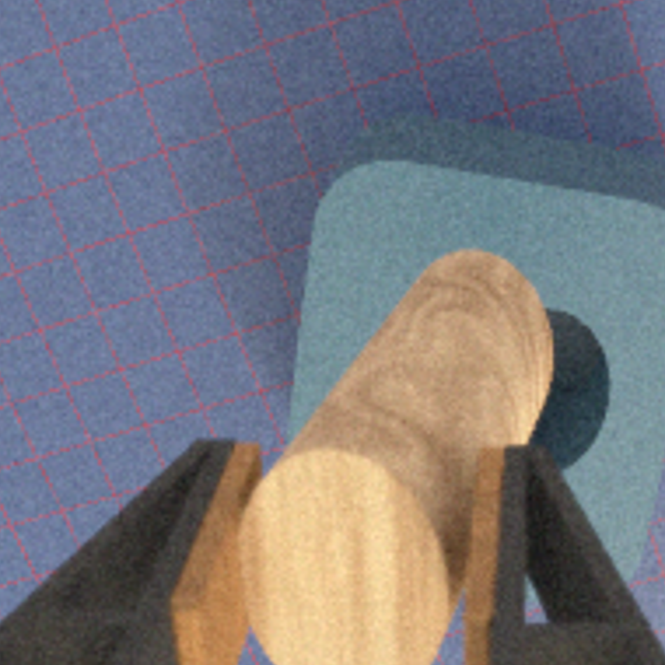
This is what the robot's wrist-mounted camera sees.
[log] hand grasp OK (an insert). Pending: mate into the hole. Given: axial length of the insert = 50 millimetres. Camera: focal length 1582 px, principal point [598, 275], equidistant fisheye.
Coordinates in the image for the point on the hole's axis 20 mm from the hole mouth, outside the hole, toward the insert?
[536, 471]

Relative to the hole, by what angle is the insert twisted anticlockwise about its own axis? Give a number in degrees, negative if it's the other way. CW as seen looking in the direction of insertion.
9

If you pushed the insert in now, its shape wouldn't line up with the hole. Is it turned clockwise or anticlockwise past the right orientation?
It's turned anticlockwise past it.

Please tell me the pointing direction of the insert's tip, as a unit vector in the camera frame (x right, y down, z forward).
[0.13, -0.30, 0.95]

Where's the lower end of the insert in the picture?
[474, 352]

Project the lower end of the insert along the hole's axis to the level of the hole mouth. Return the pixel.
[483, 281]

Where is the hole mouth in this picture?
[538, 395]

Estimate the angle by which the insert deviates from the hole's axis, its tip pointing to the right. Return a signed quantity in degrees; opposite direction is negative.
9

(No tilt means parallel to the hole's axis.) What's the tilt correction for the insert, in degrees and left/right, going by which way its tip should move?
9° left

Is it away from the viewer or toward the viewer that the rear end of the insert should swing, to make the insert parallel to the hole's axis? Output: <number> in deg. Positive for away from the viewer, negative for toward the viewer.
1

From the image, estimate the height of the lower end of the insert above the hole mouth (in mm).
21.5

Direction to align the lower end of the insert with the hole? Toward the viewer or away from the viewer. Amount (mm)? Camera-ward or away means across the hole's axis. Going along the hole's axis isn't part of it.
13.9 mm away

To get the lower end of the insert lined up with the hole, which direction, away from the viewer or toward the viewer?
away
